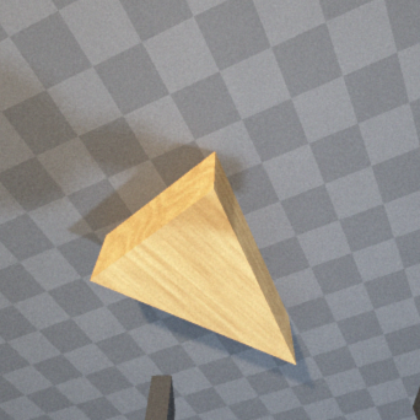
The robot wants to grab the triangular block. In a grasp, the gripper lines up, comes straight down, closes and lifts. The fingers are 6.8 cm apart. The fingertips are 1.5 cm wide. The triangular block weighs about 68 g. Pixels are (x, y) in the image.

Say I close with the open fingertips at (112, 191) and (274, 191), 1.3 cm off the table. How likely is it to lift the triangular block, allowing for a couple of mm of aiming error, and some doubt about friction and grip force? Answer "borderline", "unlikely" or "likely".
borderline
